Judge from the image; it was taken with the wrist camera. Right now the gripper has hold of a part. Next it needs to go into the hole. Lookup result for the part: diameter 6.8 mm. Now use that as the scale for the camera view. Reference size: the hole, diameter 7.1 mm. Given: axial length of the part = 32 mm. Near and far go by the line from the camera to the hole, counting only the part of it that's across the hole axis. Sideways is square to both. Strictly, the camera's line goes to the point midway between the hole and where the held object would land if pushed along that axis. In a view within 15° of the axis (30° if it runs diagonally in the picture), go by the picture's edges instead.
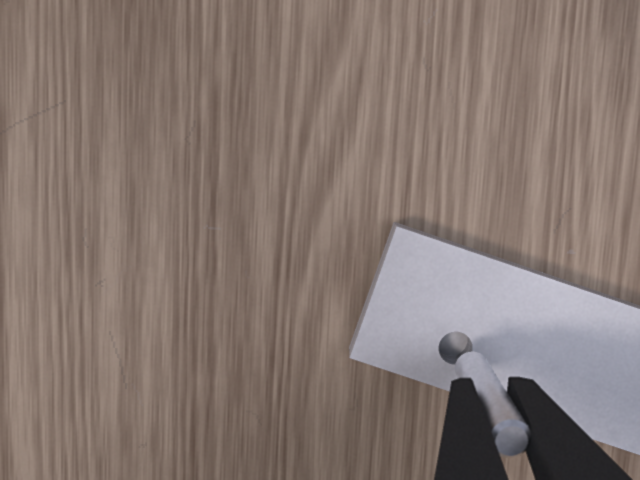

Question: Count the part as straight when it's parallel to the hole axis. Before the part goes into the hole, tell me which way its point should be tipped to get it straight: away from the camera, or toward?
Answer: Away
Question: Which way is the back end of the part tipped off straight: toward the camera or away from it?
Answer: The back end is tipped away from the camera.
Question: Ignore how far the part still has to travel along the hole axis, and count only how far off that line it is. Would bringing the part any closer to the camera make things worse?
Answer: No
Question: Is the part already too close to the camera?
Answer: No
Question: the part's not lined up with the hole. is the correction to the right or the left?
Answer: to the left
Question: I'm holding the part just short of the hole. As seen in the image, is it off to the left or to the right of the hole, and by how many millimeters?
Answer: To the right, 1 mm
